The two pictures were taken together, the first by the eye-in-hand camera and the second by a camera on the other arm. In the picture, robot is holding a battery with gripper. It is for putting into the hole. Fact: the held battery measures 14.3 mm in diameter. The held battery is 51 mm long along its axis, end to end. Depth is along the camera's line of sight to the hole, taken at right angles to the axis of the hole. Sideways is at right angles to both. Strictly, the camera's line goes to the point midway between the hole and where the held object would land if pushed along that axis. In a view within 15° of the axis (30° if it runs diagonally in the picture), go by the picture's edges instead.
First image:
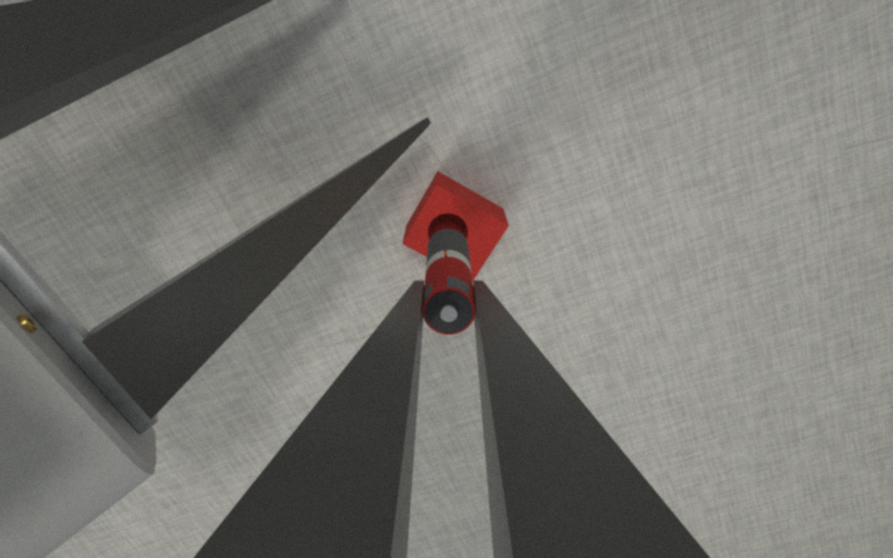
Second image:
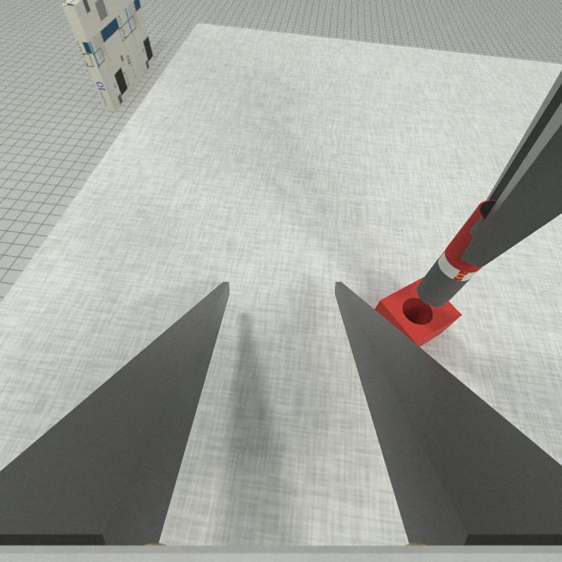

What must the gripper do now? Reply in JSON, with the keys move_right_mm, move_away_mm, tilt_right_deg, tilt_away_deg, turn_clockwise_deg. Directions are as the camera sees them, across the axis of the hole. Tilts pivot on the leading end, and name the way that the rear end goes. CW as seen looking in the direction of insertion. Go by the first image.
{"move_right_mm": 0.0, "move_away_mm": 0.0, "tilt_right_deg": 0, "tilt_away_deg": 0, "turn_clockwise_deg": 0}
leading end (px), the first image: (447,247)
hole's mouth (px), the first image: (447,232)
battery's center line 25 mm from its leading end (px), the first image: (448,275)
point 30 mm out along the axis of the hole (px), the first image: (448,262)
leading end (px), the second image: (432,293)
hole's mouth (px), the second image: (417,310)
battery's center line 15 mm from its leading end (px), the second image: (448,275)
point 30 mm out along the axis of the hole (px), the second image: (446,277)
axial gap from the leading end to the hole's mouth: 17 mm
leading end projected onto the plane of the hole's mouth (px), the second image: (417,310)
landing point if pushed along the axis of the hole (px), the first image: (447,232)
